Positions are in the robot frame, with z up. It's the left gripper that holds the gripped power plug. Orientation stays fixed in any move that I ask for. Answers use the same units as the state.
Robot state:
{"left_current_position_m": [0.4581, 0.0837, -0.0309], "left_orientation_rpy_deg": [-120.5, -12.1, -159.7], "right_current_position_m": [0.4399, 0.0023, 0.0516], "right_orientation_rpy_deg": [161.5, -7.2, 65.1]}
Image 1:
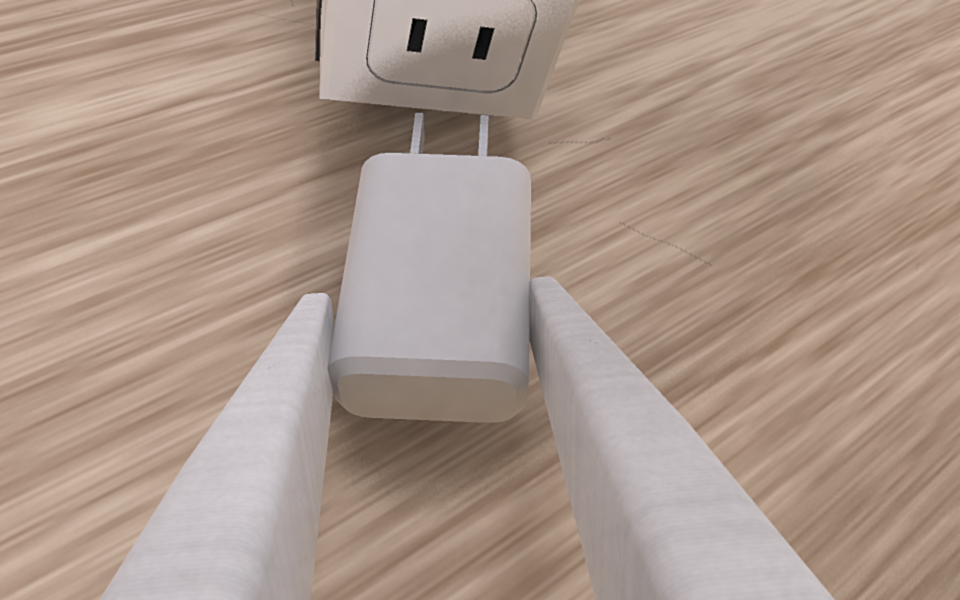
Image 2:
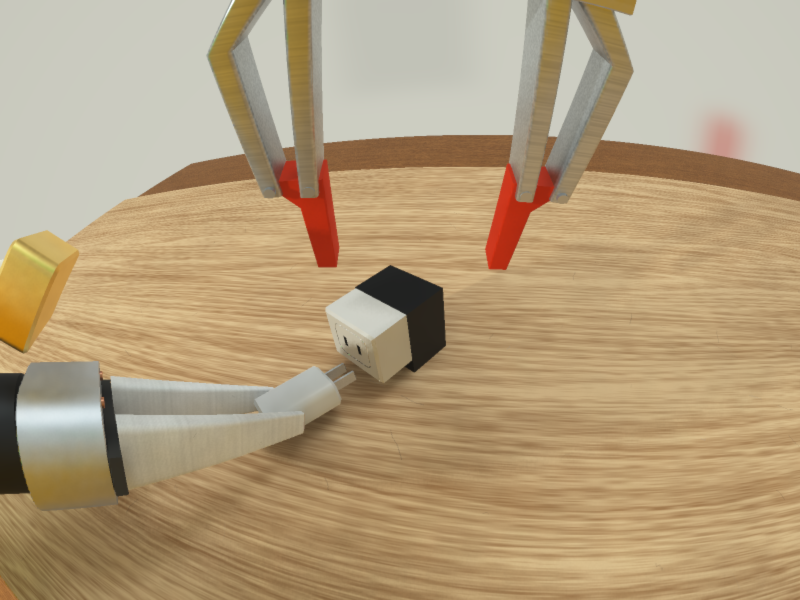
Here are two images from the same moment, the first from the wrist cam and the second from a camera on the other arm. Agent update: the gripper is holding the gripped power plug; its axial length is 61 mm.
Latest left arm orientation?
[-120.5, -12.1, -159.7]
